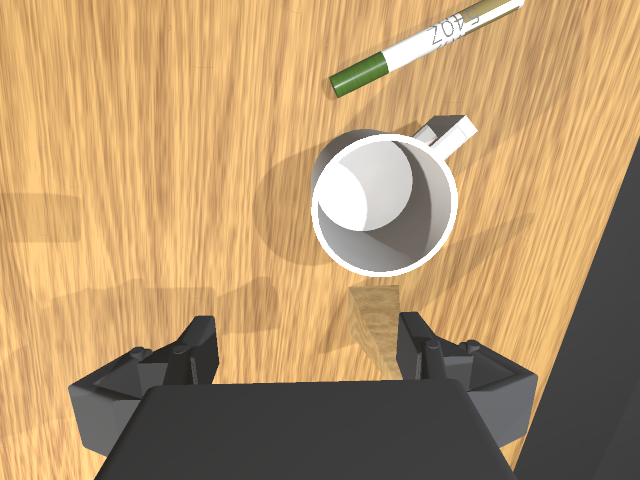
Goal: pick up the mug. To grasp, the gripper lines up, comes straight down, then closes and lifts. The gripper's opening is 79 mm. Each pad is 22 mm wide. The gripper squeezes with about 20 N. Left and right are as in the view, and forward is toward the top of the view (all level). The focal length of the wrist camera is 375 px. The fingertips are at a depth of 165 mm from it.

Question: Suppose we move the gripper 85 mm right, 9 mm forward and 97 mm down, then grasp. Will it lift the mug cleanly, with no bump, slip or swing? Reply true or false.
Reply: false
